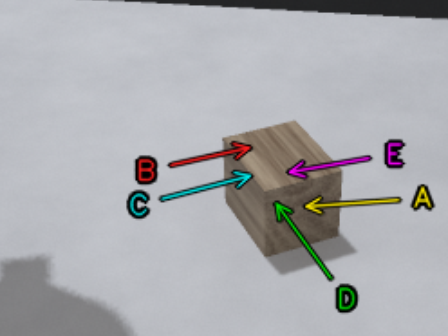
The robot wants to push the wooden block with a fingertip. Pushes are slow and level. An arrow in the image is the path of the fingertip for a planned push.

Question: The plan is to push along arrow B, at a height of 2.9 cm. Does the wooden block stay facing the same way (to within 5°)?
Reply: No

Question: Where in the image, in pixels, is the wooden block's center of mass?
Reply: [280, 187]

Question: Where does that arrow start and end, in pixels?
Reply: From [170, 165] to [248, 147]
